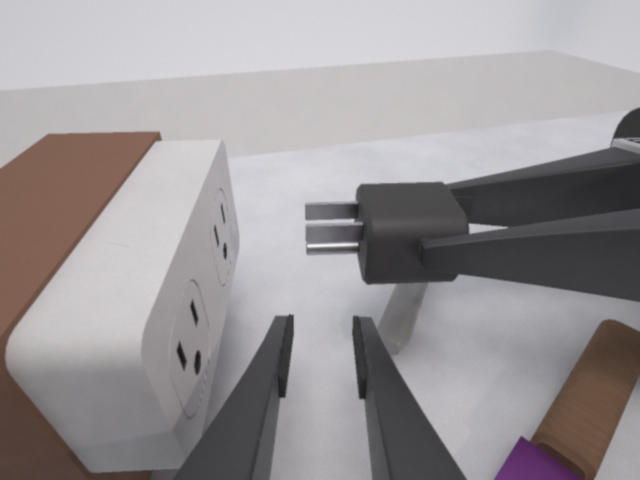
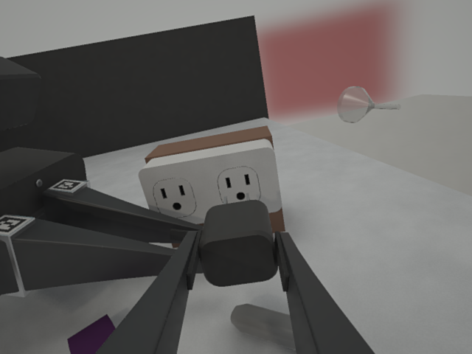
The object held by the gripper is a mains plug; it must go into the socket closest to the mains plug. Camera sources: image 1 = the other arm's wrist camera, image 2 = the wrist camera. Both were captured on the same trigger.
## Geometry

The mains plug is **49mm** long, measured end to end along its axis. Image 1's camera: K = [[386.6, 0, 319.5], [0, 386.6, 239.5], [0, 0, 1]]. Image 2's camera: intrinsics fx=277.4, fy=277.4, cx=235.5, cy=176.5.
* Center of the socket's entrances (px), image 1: [222, 237]
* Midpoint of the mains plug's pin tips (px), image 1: [305, 234]
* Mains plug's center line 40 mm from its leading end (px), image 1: [424, 231]
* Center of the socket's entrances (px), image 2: [239, 188]
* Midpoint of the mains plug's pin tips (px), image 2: [238, 207]
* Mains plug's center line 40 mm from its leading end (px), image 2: [238, 249]
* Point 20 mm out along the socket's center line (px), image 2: [239, 201]
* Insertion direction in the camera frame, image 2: [0.02, -0.36, 0.93]
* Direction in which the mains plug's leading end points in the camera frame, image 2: [0.01, -0.36, 0.93]
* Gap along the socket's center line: 28 mm
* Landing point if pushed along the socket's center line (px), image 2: [239, 188]
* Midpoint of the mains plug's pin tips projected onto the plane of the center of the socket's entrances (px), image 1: [222, 237]
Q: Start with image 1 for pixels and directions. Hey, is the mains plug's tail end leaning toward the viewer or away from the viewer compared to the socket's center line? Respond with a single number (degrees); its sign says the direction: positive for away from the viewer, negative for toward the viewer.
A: 0
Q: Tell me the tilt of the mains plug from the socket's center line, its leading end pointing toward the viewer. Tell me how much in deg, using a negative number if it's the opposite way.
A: 0
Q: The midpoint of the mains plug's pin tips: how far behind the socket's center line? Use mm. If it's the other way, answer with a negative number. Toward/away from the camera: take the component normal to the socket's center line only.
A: 0
